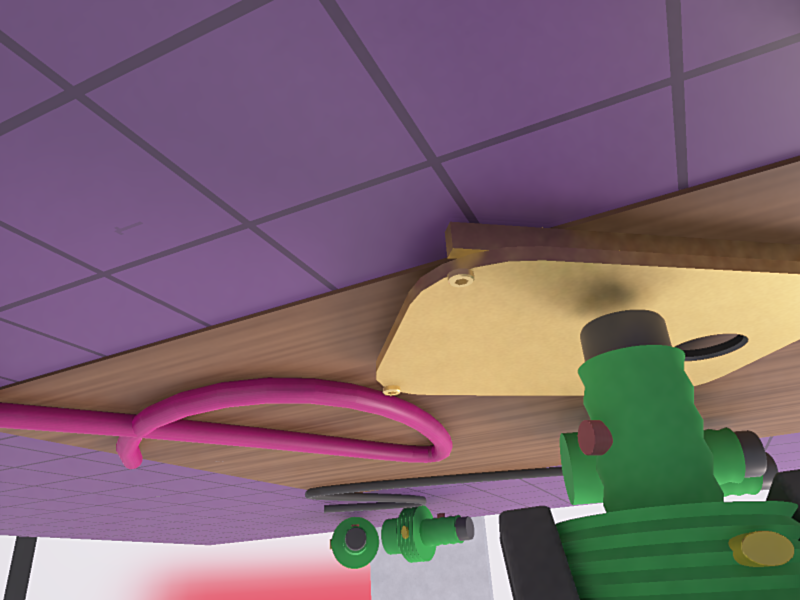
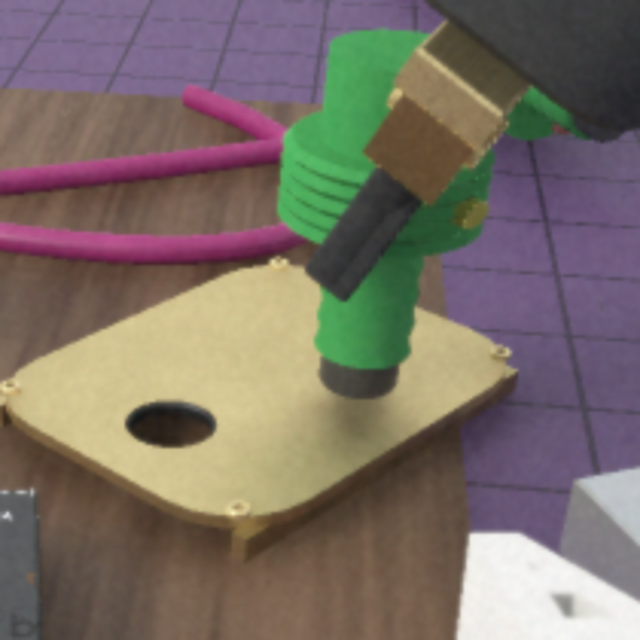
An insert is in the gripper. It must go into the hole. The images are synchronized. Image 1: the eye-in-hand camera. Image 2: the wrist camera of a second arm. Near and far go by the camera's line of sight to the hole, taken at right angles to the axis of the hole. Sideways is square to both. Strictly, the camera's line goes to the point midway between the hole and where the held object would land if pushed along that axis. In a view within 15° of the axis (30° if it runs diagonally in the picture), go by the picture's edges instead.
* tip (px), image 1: (620, 326)
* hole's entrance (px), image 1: (706, 348)
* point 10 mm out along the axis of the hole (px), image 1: (719, 393)
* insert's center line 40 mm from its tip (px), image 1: (679, 575)
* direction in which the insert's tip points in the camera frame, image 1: [-0.04, -0.89, 0.45]
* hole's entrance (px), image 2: (171, 423)
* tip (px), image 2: (357, 380)
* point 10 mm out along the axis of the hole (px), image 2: (171, 374)
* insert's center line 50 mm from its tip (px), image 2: (393, 110)
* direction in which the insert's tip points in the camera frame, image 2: [-0.04, 0.81, 0.59]
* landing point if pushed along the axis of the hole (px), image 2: (355, 396)
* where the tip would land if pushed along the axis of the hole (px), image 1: (616, 309)
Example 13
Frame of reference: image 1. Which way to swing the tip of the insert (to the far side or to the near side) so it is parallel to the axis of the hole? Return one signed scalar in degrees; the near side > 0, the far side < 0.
1.4
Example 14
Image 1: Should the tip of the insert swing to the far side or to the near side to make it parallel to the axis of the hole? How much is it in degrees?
near side, 1.4°
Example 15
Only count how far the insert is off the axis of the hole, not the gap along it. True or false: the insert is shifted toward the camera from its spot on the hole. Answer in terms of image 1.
True
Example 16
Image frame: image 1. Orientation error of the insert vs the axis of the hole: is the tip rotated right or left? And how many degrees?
right, 0.2°
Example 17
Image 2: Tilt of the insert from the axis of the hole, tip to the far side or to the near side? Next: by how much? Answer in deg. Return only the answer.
near side, 0.1°
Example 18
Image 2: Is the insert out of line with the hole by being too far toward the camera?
No
